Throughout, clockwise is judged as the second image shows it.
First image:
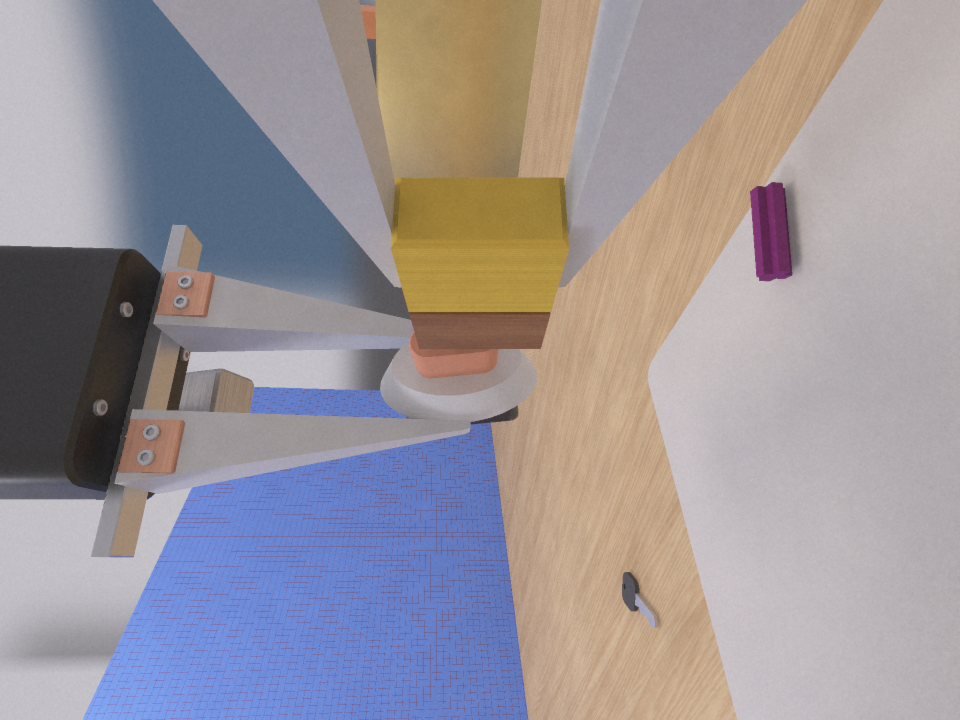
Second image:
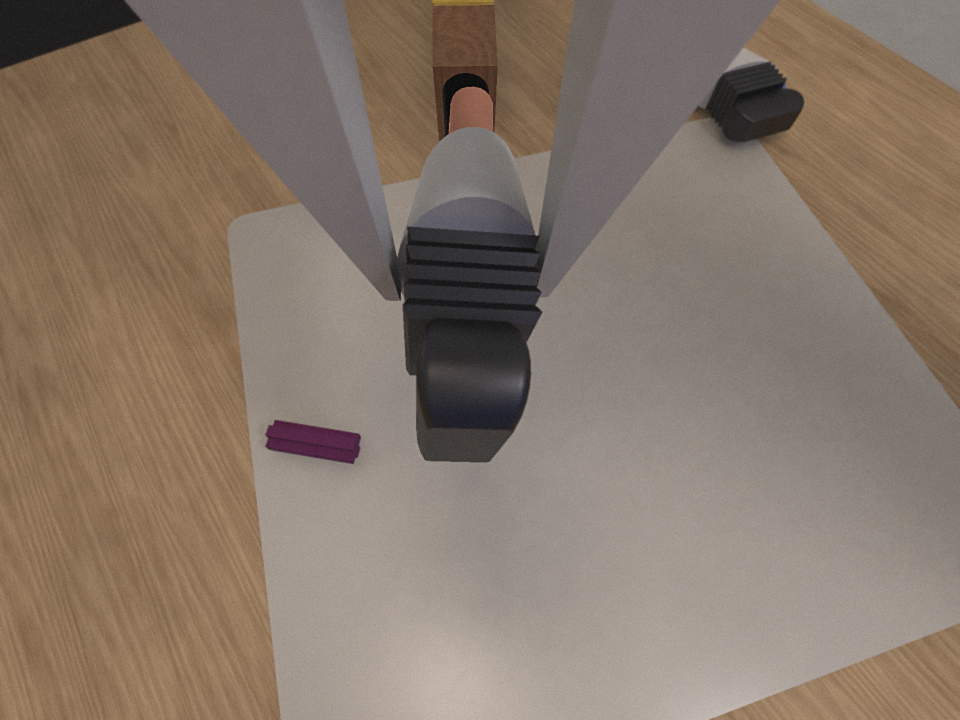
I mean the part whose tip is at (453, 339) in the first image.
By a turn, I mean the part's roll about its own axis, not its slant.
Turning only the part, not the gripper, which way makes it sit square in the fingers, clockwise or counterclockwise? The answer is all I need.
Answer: Counterclockwise
